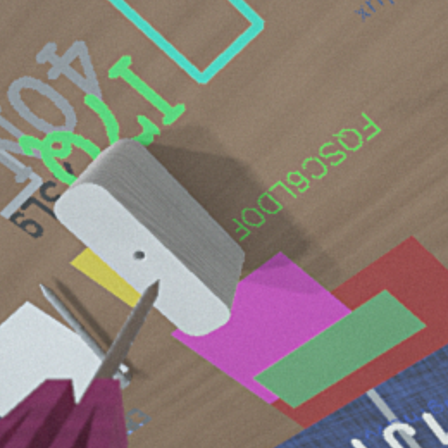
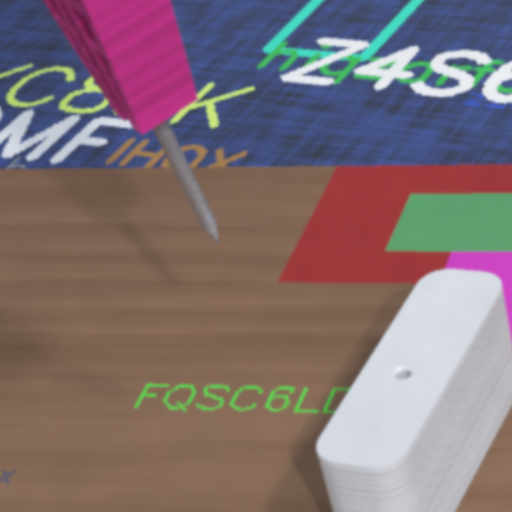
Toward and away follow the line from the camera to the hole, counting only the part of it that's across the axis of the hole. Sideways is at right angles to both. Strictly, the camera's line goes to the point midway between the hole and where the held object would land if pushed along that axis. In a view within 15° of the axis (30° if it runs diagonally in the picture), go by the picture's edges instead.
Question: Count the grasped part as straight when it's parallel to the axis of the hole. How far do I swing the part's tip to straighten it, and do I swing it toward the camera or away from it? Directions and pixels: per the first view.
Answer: 8°, toward the camera
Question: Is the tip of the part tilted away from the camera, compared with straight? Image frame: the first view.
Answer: Yes
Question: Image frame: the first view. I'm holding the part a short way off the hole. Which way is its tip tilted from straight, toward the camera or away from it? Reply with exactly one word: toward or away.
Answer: away
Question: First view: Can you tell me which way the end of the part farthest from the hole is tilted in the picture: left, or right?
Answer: Left
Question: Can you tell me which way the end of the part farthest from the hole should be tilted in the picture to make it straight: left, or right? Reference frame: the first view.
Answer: Right
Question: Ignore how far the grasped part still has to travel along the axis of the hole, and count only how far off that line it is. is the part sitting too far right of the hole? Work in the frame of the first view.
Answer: yes
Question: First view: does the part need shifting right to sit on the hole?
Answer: no
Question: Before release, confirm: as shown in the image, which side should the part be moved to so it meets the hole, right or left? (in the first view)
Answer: Left
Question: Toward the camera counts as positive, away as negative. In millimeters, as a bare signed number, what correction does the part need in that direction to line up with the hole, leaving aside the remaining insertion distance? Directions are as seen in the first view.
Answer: -30.4
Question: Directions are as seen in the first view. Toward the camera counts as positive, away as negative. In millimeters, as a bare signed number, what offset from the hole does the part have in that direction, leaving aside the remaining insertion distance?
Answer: 30.4
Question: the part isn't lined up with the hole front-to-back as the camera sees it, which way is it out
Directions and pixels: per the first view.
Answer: forward, toward the camera
